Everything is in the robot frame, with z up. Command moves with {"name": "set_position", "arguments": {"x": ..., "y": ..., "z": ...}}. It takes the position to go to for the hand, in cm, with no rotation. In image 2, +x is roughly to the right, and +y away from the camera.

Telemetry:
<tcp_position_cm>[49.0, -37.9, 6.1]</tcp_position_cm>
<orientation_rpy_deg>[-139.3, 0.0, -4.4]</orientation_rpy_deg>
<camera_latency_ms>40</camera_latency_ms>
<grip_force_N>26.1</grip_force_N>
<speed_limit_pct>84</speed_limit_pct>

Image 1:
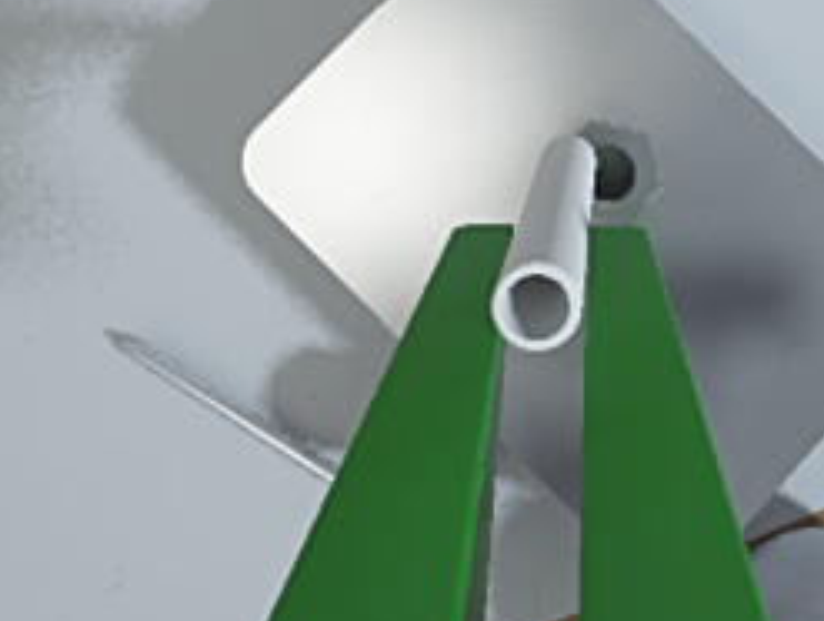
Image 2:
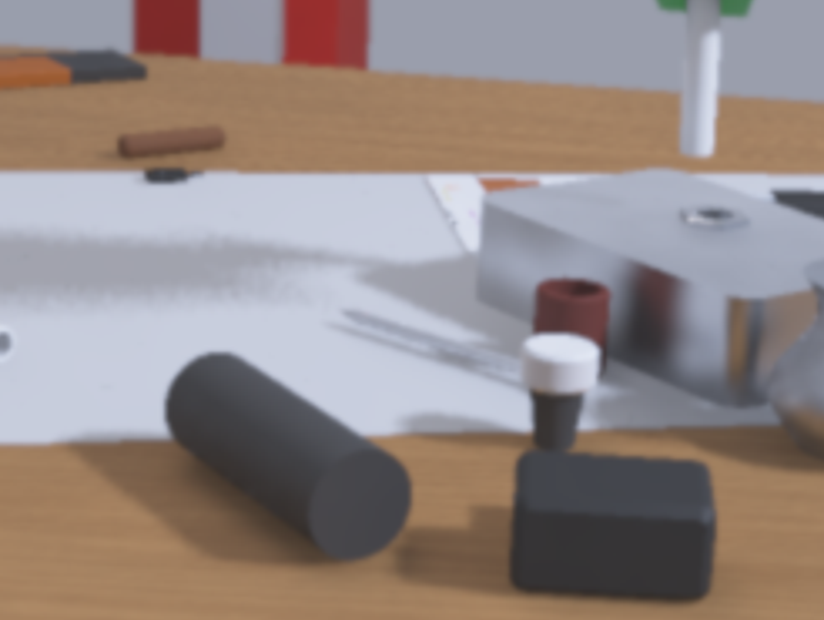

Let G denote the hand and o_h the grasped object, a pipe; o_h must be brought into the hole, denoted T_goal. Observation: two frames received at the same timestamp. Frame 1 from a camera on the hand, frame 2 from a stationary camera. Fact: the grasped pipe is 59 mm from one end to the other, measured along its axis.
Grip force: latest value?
26.1 N
